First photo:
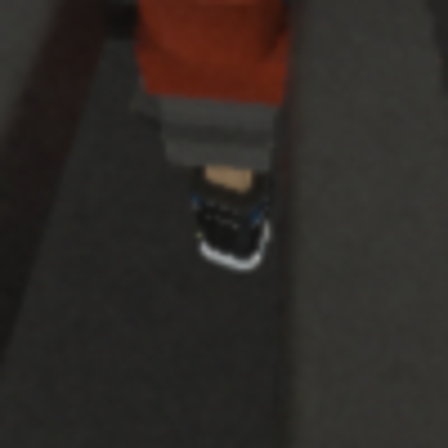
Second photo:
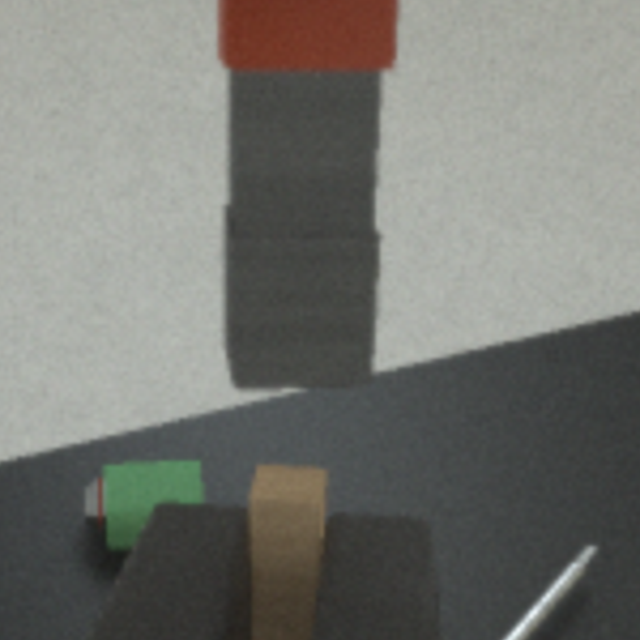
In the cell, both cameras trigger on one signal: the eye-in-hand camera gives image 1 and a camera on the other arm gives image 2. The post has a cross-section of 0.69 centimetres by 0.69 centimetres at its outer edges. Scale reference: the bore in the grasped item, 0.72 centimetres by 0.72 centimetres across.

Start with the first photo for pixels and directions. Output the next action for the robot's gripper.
Twist the grasped item 12° clockwise, as seen from its back end. Move the grasped item 0.9 mm right and 2.6 mm toward the top of the picture. Then slide it straight on.
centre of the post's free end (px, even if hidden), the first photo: (229, 113)
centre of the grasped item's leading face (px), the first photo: (222, 114)
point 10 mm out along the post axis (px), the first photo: (229, 95)
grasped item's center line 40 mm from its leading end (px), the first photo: (215, 18)
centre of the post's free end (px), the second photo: (289, 483)
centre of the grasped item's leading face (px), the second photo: (294, 363)
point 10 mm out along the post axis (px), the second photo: (291, 387)
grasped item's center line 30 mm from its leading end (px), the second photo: (303, 31)
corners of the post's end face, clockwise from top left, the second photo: (257, 464), (327, 468), (323, 503), (249, 498)
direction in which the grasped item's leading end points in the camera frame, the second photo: [-0.02, 0.93, 0.38]
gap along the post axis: 11.3 mm
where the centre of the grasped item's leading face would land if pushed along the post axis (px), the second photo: (292, 469)
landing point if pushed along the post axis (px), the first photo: (223, 134)
